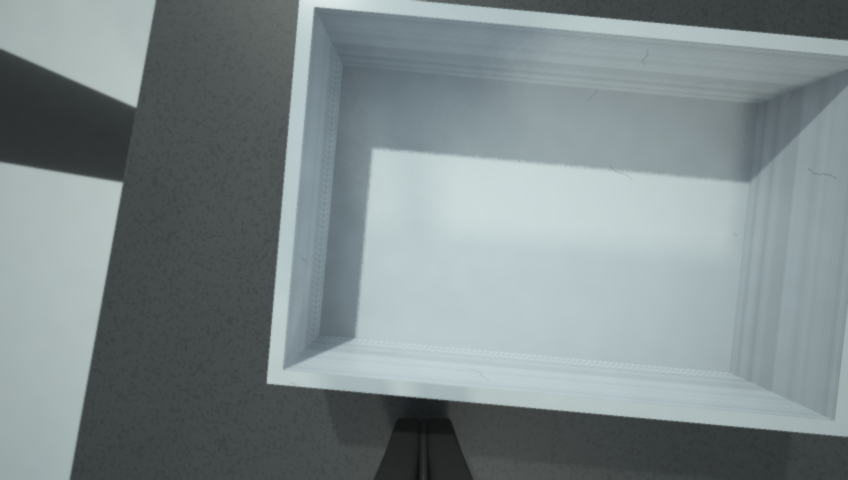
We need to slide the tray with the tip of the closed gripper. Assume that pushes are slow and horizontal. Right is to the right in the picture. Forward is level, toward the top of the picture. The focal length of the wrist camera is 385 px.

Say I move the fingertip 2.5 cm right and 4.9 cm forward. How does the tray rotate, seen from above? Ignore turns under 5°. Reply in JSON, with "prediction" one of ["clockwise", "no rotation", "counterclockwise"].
{"prediction": "no rotation"}

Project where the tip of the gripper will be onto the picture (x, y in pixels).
(494, 304)
